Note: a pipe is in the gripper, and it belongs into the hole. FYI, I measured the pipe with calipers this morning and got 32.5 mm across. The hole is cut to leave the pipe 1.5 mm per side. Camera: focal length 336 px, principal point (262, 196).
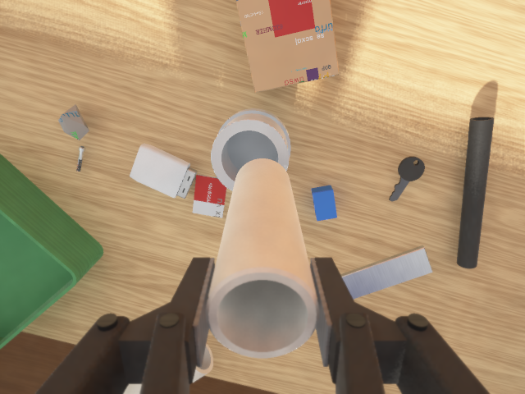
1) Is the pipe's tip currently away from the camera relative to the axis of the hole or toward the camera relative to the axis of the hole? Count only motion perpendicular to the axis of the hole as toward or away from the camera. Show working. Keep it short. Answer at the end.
Tip at (262, 185), hole at (249, 159)
Gap along the axis ≈ 16.3 mm
Pushed straight in, it lands at (263, 176)
Its miss has a component of 14.3 px away from the camera
Scale that way ≈ 1.53 px/mm
Offset = 14.3 / 1.53 = 9.3 mm
Final answer: Away
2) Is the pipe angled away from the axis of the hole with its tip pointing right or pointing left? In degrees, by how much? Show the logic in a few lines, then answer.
Tip at (262, 185)
50 mm back along its center line: (262, 223)
If it were straight, that would be at (257, 221)
The difference has a component of 5.2 px right
At about 2.22 px/mm, that's 5.2 / 2.22 = 2.3 mm
Its back end leans asin(2.3 / 50) = 3° that way, so its tip points left
Final answer: 3° left
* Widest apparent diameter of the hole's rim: 57 px
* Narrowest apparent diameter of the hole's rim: 55 px
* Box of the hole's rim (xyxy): [221, 130, 278, 186]
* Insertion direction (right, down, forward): [0.04, -0.35, 0.93]
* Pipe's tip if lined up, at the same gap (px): (247, 166)
